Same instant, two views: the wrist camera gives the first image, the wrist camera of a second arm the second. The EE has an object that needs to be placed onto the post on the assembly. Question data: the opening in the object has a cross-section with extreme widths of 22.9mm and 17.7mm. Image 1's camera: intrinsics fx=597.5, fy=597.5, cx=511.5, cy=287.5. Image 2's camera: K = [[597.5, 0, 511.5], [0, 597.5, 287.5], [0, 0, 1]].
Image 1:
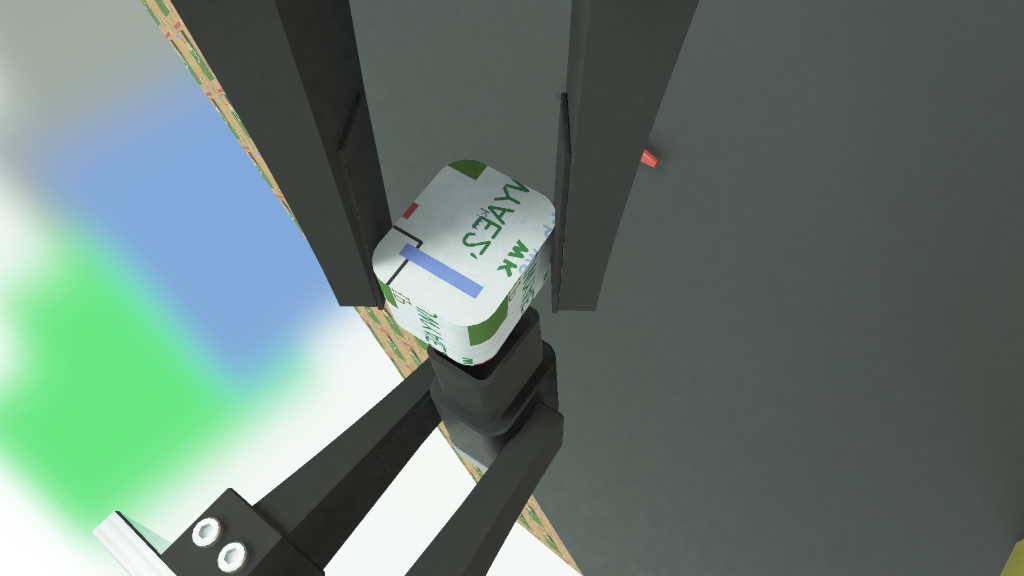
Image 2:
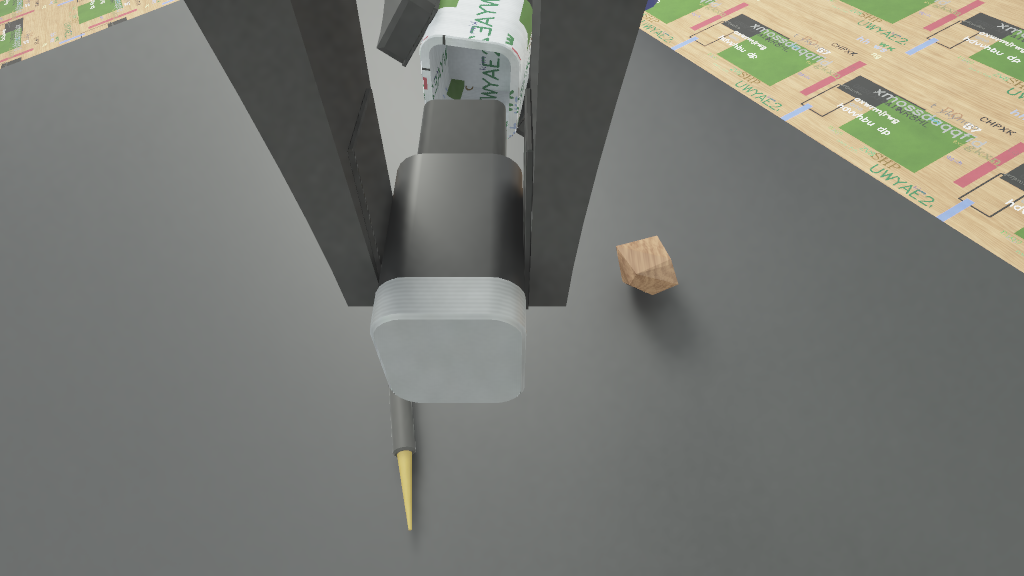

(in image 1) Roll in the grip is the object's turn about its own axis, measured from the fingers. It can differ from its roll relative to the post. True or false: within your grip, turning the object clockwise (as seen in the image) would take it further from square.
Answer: True
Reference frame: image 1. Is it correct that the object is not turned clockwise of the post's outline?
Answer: Yes
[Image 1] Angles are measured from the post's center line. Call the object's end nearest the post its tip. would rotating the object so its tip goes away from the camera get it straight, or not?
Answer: no
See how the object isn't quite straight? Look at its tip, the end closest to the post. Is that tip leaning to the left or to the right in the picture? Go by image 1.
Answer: Left
